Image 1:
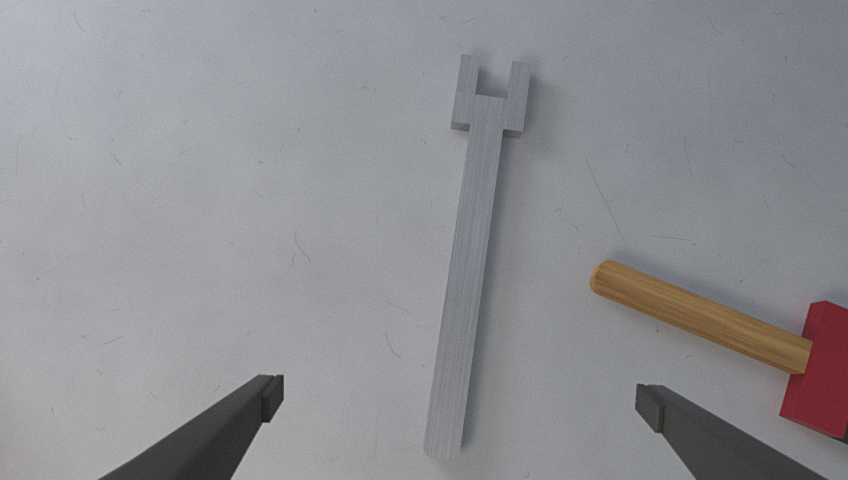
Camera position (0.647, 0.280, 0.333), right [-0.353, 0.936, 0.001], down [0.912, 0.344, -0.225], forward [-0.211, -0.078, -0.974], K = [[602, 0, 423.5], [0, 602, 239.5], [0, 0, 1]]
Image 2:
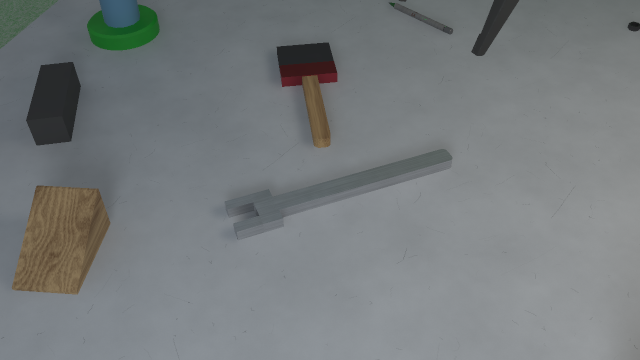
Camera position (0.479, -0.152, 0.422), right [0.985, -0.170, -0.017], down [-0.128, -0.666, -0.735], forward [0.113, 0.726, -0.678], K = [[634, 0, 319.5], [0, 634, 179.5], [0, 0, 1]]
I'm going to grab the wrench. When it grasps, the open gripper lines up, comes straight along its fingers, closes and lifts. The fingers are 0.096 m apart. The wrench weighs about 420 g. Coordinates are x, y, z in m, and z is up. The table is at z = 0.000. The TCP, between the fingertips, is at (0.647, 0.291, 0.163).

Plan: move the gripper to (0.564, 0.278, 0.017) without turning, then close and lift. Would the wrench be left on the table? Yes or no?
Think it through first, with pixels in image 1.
Open fingertips: (385, 227) and (562, 231)
Their height above the table: 0.017 m
Way in: clear.
Between the pads: nothing. They close 0.005 m short of it.
Answer: Yes

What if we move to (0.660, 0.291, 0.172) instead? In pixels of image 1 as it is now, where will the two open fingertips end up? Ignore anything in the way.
(254, 439) and (632, 449)

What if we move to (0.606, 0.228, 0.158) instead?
(151, 183) and (467, 191)
